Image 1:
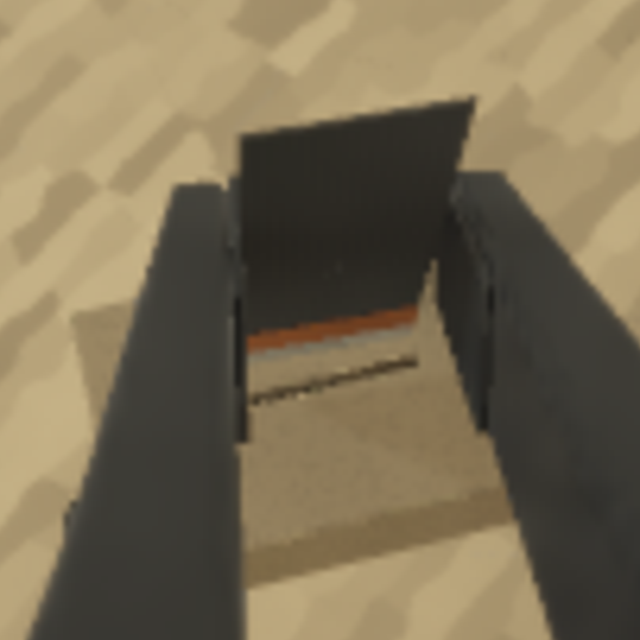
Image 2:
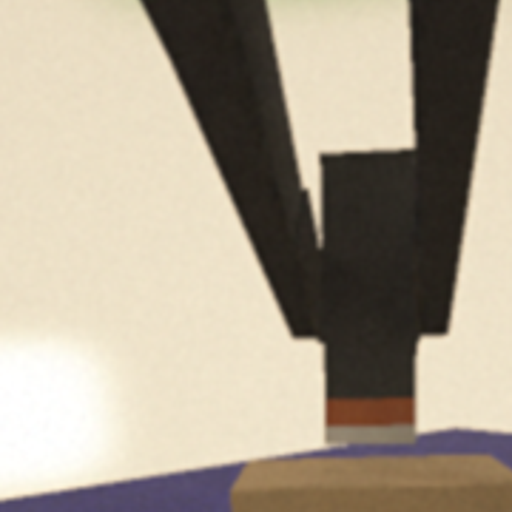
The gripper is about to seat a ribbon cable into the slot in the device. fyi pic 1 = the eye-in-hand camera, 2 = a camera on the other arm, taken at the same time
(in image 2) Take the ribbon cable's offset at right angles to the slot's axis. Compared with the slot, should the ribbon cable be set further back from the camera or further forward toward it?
Further forward
